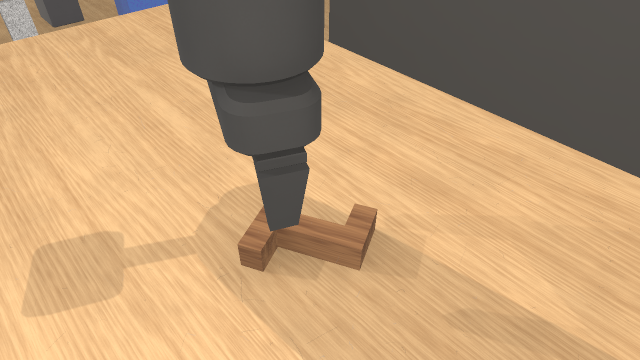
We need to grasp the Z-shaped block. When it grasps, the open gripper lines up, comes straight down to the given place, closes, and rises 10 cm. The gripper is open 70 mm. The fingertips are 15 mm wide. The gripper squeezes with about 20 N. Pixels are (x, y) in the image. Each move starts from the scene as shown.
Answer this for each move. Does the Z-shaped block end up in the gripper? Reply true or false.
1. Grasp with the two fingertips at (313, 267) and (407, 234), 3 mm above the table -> false
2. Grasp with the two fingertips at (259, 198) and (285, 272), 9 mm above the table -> true
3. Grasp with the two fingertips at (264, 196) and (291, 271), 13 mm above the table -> true
